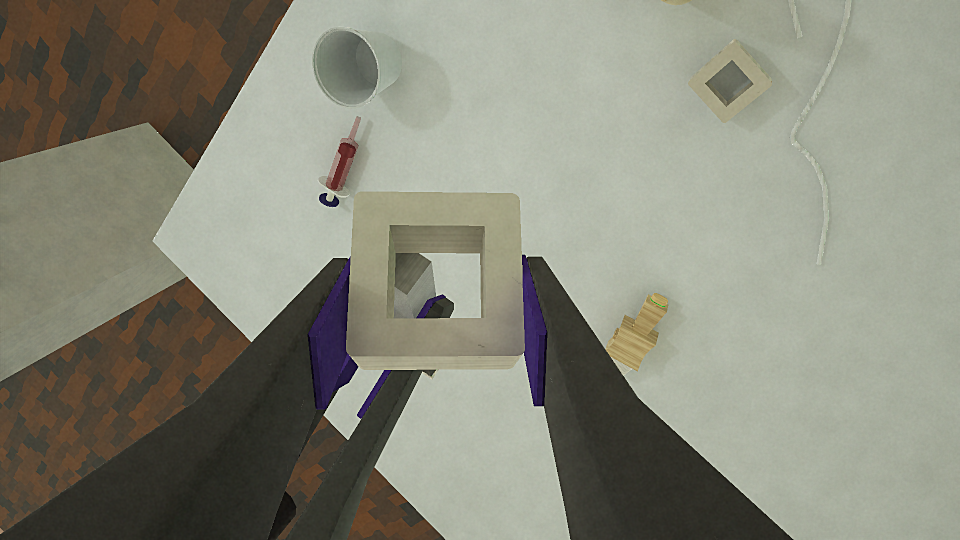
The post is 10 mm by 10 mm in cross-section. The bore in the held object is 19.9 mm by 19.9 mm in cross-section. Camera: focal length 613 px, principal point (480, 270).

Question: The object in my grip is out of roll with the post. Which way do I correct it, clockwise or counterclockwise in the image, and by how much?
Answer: Clockwise, by 34.9°.

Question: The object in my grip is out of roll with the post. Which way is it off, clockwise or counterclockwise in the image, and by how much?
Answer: Counterclockwise, by 34.9°.

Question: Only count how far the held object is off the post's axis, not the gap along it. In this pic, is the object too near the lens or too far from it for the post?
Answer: Too near

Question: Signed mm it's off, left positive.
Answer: -7 mm

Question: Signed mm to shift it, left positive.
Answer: 7 mm
